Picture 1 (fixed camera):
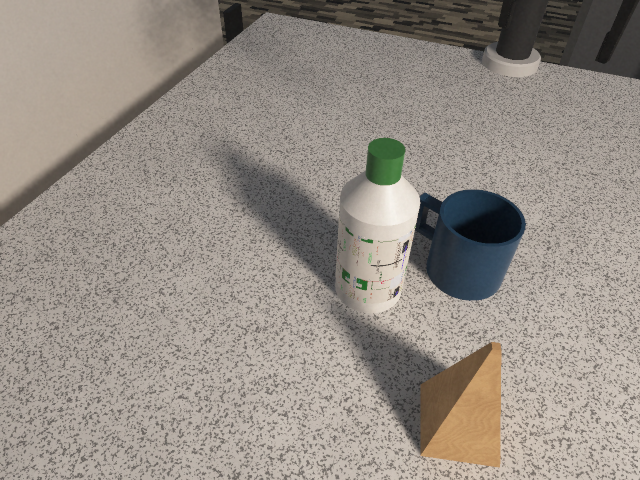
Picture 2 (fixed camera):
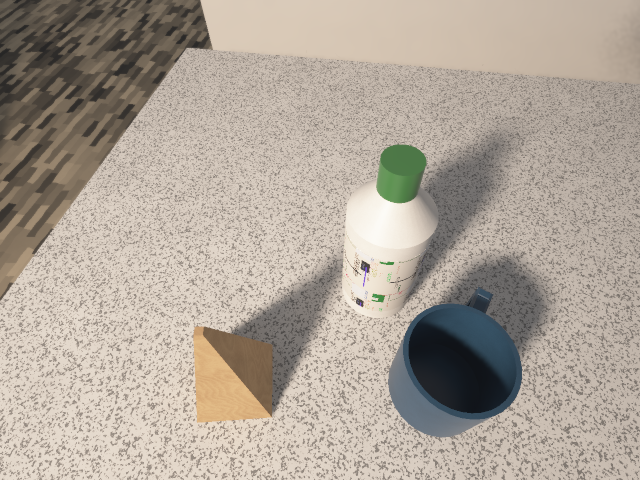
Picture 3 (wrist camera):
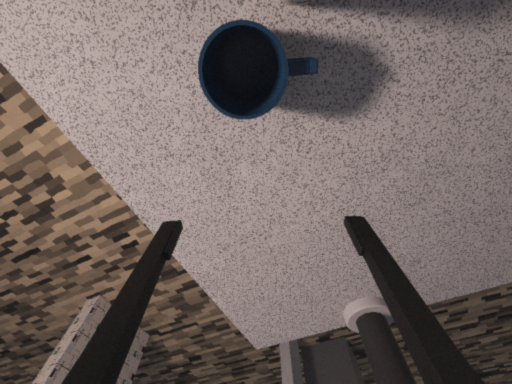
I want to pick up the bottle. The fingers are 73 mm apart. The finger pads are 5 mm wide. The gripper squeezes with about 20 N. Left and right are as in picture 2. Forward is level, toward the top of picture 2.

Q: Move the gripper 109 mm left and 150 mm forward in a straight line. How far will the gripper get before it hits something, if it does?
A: All the way
